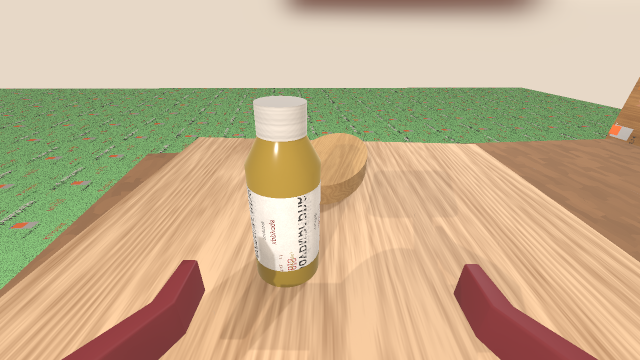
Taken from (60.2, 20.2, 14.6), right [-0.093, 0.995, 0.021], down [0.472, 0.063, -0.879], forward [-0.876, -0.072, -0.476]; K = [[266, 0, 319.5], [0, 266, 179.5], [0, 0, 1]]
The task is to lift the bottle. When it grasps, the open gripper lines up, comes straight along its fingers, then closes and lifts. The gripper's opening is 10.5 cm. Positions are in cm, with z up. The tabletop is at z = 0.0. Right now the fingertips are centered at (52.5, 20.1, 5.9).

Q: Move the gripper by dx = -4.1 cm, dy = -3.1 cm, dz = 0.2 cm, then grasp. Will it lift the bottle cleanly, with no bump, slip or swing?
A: No.

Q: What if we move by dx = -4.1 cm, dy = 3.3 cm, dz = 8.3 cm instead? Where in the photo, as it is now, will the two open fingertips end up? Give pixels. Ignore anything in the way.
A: (295, 48) and (566, 54)

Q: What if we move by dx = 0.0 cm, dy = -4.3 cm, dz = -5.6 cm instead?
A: (142, 345) and (345, 347)

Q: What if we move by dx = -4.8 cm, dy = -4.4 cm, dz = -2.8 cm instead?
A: (179, 240) and (347, 243)

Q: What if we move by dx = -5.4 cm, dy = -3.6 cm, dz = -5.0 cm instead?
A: (203, 261) and (357, 263)

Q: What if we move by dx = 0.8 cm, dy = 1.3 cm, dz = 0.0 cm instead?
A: (224, 296) and (501, 299)

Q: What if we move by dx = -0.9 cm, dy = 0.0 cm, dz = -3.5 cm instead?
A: (223, 310) and (433, 313)
